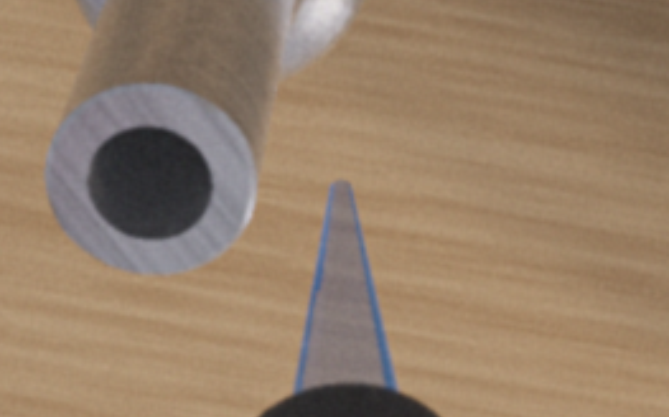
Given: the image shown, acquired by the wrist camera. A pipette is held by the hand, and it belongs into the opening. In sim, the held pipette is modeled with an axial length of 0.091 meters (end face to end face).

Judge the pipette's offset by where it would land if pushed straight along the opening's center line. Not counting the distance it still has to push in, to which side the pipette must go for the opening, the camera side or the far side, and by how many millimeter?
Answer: To the far side, 5.9 mm.
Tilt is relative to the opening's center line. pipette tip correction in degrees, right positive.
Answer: 3
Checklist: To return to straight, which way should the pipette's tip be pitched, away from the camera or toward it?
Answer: The tip should be pitched 3° toward the camera.
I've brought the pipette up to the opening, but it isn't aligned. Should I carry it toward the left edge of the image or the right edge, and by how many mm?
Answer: The left edge, 12.7 mm
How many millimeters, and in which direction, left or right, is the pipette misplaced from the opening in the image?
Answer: 12.7 mm, right
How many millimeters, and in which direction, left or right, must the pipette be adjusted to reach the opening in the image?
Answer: 12.7 mm, left
